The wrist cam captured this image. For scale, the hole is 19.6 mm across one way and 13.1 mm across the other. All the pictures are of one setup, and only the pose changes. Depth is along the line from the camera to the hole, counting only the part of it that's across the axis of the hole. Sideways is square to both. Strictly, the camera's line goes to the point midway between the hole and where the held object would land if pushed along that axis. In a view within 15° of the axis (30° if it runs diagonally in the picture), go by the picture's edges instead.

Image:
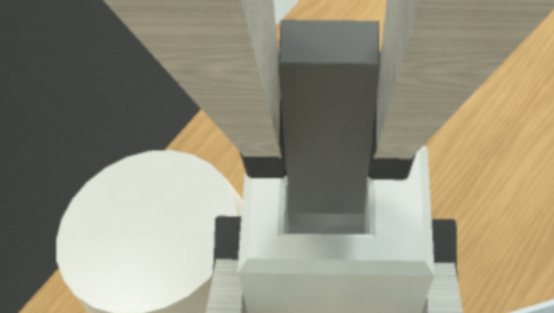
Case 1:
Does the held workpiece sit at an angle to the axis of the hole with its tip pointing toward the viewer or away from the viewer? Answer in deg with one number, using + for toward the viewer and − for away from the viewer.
0.0

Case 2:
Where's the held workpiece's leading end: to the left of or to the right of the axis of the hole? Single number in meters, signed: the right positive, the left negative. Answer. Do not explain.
0.0000

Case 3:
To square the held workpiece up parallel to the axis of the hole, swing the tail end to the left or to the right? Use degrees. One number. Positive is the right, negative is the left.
0.0
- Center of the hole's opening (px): [326, 206]
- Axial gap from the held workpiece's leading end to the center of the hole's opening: 0.0044 m

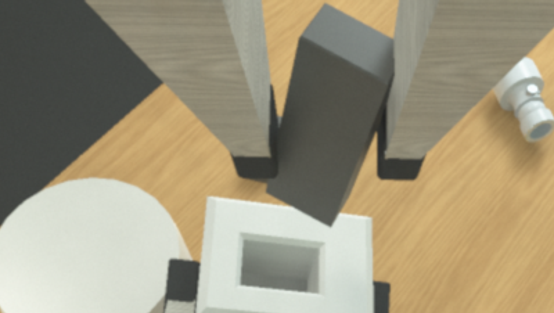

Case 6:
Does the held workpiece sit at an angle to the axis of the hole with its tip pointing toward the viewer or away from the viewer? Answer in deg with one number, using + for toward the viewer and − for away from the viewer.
0.0

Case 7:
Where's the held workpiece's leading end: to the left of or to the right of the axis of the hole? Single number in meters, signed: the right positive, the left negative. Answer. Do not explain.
0.0011

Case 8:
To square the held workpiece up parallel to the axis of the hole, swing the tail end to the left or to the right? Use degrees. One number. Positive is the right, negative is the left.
0.0
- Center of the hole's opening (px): [281, 264]
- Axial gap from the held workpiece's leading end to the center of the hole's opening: 0.0222 m

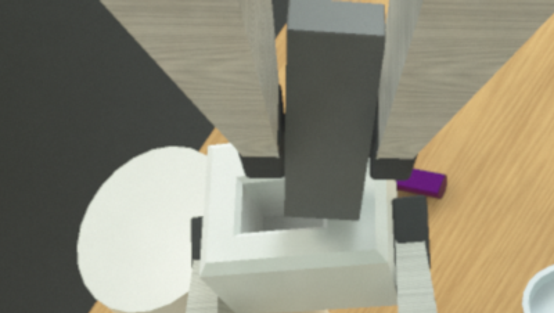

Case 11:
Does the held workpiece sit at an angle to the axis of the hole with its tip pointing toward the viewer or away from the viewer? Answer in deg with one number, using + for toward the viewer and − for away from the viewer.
9.3

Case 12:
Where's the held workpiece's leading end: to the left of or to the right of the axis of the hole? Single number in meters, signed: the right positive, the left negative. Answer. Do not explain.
0.0083

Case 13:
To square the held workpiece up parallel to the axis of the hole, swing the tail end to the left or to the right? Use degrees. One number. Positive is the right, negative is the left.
-19.6
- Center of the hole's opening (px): [280, 201]
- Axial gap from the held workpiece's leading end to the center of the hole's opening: 0.0033 m

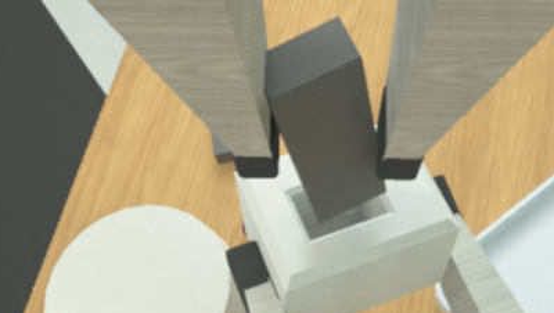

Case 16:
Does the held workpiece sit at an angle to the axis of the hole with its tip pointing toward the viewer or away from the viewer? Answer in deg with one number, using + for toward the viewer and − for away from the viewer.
-5.6

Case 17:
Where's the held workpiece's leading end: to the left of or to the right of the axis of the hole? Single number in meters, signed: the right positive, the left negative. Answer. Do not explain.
0.0012

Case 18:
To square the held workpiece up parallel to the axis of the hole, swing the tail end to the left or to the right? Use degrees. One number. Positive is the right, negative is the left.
10.4
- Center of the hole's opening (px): [338, 201]
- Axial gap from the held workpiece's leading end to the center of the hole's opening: 0.0067 m

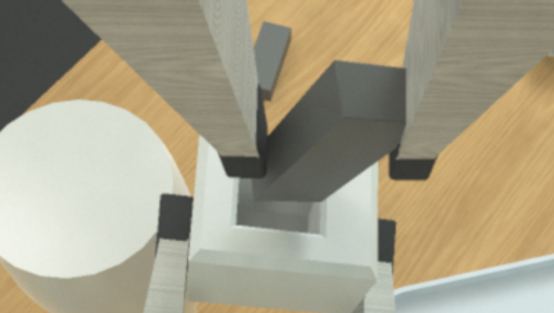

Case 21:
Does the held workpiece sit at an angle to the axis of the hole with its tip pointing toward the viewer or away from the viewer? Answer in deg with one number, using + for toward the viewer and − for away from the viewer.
-4.2

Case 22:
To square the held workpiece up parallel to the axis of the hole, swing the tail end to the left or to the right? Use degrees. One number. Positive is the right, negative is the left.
-14.9
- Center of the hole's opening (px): [280, 201]
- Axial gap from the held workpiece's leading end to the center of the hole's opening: 0.0071 m
